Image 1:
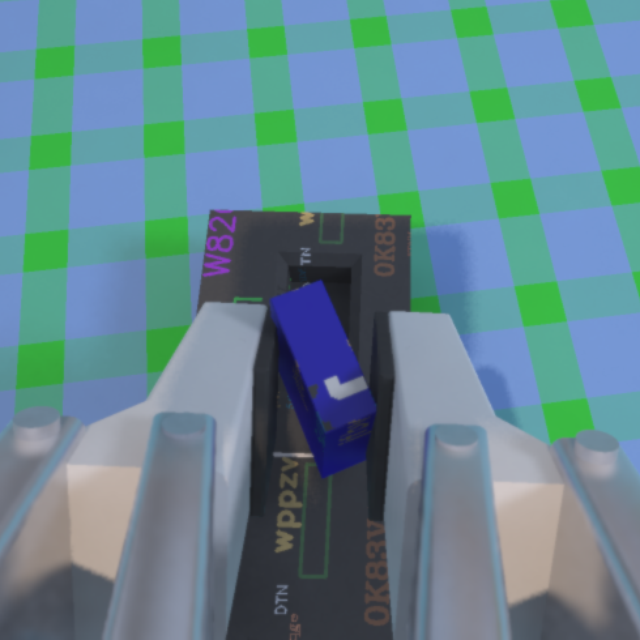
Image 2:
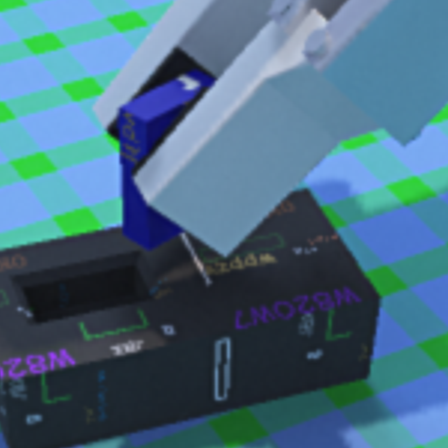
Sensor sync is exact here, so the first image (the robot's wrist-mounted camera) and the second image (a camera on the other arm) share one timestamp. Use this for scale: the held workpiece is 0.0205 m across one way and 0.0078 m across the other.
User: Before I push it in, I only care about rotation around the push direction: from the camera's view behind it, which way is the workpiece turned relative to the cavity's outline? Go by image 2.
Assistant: Counterclockwise
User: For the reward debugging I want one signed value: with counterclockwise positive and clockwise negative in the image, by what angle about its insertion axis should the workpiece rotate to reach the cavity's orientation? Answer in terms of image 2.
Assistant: -25°
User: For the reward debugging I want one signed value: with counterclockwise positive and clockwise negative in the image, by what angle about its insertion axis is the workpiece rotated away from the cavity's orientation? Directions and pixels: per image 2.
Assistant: 25°
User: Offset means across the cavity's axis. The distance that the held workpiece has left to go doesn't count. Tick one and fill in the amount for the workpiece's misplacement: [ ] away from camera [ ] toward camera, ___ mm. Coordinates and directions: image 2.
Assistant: Away from camera, 7.8 mm
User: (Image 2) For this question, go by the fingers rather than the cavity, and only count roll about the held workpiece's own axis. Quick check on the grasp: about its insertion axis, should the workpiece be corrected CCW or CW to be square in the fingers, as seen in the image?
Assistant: CW
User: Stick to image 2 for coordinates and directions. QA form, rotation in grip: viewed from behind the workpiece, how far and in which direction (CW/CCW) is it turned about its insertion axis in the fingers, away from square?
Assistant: 25° CCW
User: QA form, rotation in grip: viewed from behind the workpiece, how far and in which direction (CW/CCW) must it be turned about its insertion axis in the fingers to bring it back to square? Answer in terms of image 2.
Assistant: 25° CW
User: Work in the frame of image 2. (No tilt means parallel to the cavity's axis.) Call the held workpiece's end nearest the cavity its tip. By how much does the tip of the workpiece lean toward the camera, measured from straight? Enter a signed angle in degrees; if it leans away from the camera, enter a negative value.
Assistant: 3°
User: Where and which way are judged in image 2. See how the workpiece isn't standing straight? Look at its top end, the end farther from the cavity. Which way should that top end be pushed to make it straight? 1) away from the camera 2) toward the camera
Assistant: 2
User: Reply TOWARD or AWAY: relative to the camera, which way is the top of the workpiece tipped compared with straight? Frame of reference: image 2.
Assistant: AWAY
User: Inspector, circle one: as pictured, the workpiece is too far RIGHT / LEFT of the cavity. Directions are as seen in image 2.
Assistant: Right
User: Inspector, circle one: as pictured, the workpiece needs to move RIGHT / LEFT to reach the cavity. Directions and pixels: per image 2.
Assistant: Left
